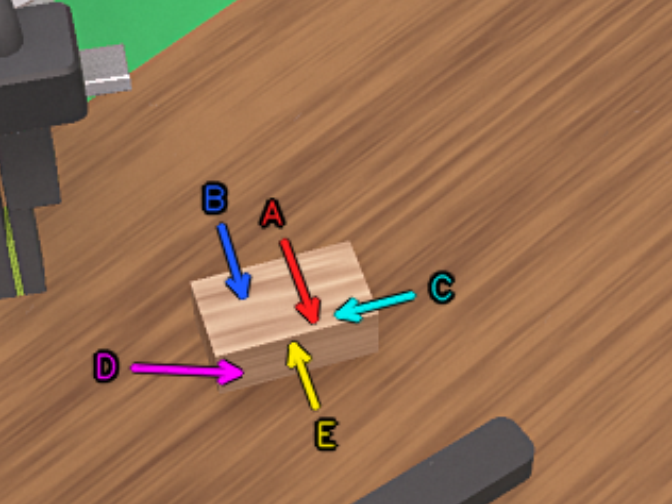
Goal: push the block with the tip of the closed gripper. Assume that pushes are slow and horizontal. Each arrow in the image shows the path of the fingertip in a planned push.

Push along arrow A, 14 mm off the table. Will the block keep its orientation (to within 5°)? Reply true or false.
false

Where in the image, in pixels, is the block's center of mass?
(284, 317)

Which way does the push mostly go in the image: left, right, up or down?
down

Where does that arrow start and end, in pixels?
From (284, 242) to (313, 319)
